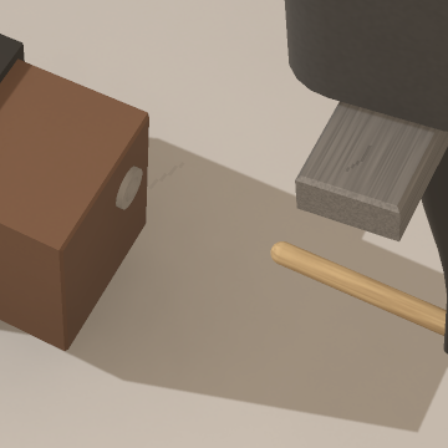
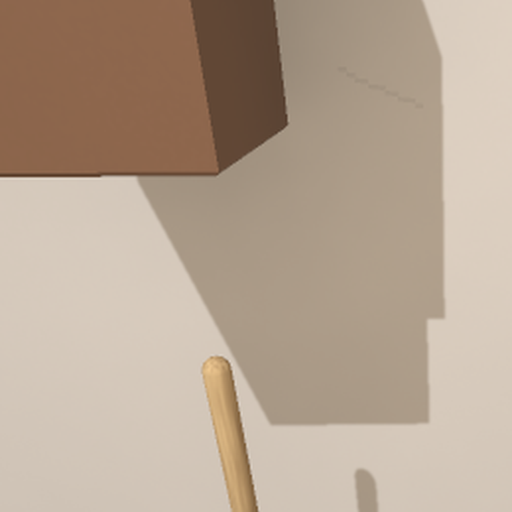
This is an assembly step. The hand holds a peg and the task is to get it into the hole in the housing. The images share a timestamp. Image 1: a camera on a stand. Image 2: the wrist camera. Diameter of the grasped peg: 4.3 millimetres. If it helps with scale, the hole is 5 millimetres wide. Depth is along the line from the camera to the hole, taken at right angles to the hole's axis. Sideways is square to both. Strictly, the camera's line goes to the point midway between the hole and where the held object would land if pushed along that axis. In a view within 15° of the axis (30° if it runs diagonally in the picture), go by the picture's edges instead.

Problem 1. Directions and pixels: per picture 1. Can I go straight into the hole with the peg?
Yes. It's lined up and straight, so guide it straight in.

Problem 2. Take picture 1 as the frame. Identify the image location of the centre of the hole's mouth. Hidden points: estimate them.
(132, 189)

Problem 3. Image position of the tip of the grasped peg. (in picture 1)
(271, 248)

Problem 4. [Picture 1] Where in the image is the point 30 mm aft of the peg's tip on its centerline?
(433, 318)

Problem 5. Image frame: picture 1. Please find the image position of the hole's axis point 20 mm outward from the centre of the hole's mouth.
(230, 231)

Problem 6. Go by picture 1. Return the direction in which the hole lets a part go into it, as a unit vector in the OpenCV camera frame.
[-0.85, -0.37, 0.37]

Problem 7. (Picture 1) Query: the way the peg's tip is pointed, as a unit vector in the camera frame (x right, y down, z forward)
[-0.85, -0.37, 0.37]

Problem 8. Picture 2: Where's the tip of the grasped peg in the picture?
(214, 357)

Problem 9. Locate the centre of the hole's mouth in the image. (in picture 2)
(175, 167)

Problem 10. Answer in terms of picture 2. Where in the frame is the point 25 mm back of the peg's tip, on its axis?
(240, 489)

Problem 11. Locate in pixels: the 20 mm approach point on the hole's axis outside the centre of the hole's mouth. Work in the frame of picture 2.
(202, 308)

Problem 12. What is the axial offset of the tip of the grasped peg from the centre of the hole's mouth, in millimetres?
28.0 mm

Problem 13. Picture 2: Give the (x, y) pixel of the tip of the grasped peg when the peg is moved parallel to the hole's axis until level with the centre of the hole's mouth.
(177, 167)

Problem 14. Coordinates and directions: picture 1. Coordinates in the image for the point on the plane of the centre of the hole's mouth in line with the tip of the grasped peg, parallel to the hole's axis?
(132, 188)
